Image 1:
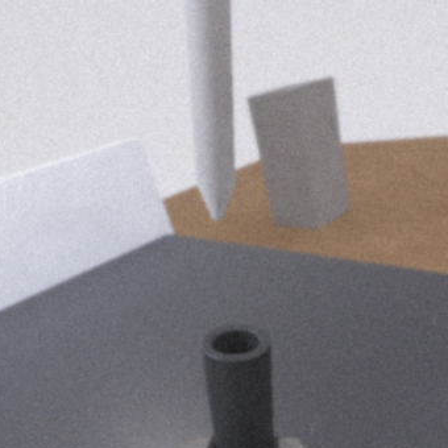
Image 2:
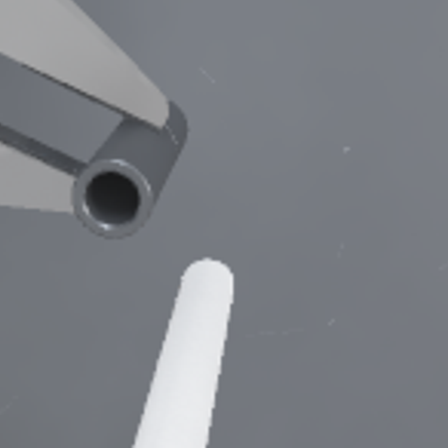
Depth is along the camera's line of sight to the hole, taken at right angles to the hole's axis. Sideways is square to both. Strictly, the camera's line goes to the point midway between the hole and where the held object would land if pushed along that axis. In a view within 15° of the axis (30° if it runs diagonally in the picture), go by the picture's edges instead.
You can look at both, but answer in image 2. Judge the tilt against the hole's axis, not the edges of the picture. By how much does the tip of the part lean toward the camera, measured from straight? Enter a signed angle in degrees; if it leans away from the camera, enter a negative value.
3°
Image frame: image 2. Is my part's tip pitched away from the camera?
No.
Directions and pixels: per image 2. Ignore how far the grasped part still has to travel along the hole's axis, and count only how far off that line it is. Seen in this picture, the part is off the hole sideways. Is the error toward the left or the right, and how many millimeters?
Toward the right, 22 mm
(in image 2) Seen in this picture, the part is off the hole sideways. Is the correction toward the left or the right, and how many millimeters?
Toward the left, 22 mm
